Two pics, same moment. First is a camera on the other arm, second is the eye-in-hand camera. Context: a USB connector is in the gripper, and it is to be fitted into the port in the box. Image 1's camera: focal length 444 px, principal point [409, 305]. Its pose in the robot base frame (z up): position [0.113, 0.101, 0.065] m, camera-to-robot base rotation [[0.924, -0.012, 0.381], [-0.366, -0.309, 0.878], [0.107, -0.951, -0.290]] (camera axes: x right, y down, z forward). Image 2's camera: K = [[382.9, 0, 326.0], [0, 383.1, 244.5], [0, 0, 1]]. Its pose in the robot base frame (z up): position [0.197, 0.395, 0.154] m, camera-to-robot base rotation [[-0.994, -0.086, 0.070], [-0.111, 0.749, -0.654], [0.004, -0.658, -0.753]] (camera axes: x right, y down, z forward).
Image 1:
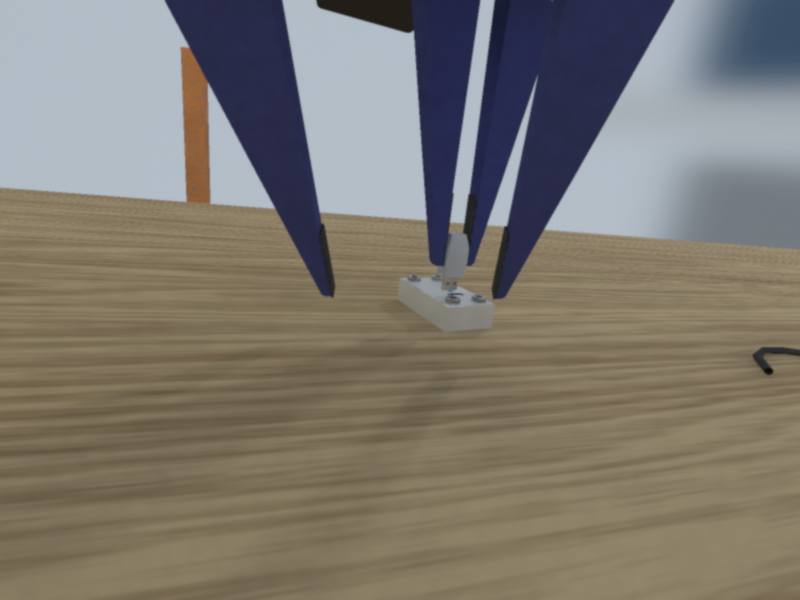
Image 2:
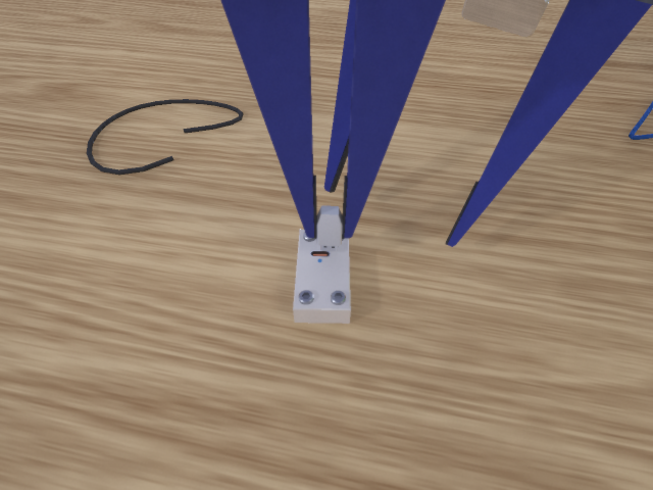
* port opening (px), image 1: [455, 294]
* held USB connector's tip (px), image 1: [448, 289]
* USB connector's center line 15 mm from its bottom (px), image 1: [453, 257]
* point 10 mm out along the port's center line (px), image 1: [458, 273]
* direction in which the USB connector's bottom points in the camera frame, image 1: [-0.11, 0.95, 0.29]
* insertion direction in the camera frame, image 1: [-0.11, 0.95, 0.29]
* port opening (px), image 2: [320, 253]
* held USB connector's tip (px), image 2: [329, 249]
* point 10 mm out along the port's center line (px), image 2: [319, 240]
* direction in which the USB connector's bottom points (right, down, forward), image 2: [0.00, 0.66, 0.75]
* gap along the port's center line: 2.5 mm
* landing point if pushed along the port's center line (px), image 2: [329, 252]
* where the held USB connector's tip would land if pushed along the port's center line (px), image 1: [448, 294]

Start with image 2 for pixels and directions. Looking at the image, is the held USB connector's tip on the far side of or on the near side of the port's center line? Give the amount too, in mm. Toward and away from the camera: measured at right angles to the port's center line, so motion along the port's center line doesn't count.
0.6 mm to the far side
